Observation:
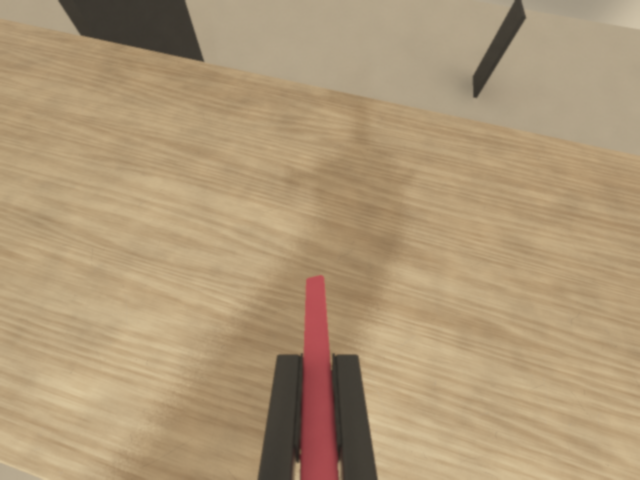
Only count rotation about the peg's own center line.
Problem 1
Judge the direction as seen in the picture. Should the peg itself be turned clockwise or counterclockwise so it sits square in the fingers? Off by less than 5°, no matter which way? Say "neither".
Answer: Clockwise
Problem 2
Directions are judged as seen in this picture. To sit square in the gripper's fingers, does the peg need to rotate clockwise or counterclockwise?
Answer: Clockwise
